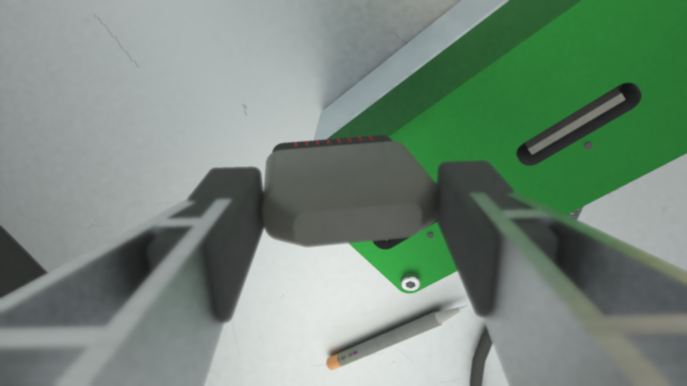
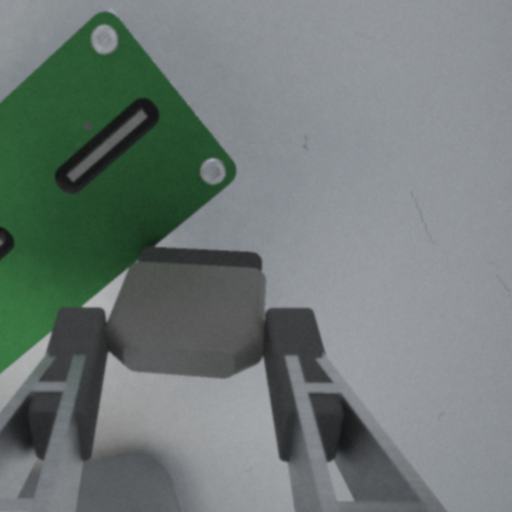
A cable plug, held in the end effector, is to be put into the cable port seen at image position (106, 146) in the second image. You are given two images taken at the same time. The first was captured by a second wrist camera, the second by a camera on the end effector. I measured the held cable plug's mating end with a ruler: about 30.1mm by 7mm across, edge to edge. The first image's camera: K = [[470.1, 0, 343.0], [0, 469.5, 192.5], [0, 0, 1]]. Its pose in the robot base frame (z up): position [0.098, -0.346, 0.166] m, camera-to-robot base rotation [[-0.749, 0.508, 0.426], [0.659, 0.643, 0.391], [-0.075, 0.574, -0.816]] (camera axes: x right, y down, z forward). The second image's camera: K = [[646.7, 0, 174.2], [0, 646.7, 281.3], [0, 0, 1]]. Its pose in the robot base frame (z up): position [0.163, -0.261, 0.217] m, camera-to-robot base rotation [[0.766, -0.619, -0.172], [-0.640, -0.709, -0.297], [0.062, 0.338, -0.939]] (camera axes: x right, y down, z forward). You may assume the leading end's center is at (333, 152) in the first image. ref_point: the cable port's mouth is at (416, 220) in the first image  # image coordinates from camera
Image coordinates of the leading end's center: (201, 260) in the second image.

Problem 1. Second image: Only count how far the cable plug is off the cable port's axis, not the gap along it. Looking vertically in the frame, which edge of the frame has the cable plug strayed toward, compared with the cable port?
The bottom edge
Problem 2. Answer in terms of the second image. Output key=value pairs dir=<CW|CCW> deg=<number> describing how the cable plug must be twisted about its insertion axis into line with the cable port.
dir=CCW deg=39
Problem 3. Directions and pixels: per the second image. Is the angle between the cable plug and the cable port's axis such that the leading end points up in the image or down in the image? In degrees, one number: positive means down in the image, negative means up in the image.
-12
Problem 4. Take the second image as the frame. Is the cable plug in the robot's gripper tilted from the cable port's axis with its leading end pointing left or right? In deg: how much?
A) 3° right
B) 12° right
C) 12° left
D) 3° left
B
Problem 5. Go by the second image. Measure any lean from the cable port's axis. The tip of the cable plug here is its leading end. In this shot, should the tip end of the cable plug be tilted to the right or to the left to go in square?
It should be tilted to the left.
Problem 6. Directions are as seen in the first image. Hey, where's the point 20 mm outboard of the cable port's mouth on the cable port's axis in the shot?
(421, 269)
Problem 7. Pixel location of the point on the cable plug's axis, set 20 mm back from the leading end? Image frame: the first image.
(343, 181)
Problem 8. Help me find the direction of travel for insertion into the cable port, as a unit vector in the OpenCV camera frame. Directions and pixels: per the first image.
[0.07, -0.57, 0.82]
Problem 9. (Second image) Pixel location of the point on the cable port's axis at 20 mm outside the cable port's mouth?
(103, 160)
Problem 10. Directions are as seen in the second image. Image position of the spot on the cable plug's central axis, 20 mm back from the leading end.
(191, 305)
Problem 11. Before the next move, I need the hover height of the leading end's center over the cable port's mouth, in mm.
7.6
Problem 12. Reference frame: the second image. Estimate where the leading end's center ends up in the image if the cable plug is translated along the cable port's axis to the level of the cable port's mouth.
(198, 251)
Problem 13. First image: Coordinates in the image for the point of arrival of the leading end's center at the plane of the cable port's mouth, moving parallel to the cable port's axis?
(336, 137)
